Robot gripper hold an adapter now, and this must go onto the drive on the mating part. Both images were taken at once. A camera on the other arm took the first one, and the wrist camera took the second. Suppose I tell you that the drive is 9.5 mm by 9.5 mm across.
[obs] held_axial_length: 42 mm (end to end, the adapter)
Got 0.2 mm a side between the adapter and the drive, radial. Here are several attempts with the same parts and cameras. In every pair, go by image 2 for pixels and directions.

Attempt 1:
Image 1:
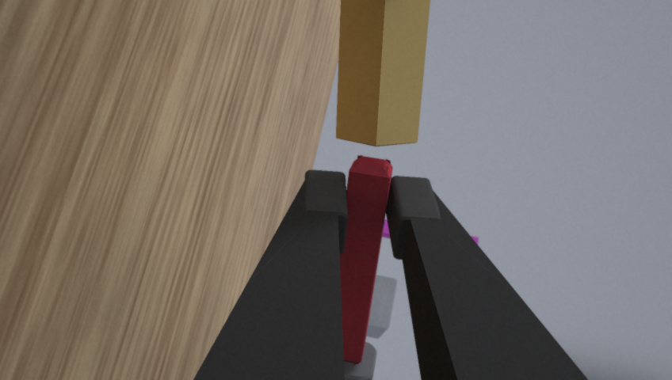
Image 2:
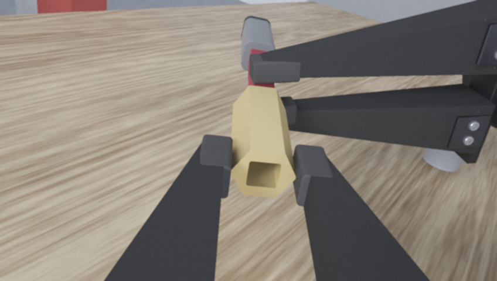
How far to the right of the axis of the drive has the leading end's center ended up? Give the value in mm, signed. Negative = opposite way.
-1.3

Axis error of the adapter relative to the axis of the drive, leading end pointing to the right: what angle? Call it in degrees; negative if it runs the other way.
0.5
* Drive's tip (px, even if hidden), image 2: [262, 101]
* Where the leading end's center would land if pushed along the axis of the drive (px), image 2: [258, 100]
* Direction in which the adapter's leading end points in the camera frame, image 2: [-0.01, -0.58, 0.81]
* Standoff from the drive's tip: 5.8 mm

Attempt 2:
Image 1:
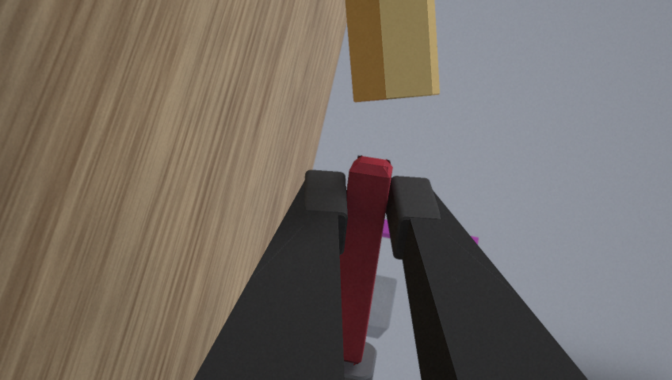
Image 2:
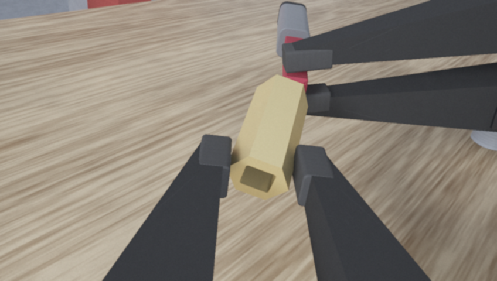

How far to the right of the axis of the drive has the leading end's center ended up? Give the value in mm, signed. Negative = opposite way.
-5.0

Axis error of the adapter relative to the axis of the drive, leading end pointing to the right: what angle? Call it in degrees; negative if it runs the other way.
10.8
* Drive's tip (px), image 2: [295, 90]
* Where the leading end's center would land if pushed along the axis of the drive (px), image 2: [282, 80]
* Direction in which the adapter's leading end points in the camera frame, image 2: [0.24, -0.70, 0.67]
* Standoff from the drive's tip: 14.0 mm

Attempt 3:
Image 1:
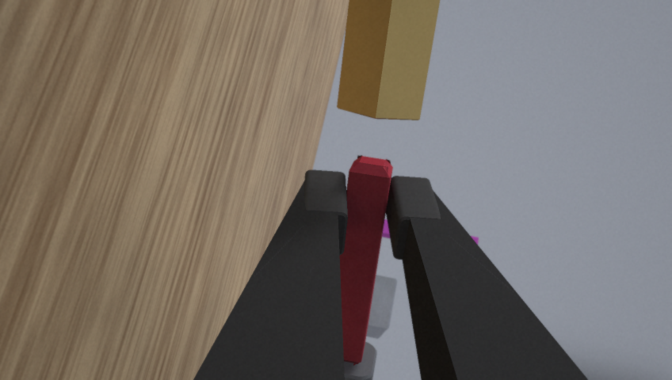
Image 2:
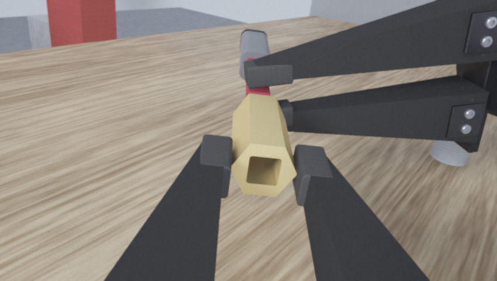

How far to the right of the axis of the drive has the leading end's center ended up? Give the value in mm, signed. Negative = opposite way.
0.0

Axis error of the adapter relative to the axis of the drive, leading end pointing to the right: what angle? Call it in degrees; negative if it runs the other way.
0.0
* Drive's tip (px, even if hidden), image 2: [258, 104]
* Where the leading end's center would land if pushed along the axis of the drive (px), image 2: [258, 104]
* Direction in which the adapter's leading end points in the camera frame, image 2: [-0.01, -0.48, 0.88]
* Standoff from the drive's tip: 11.9 mm
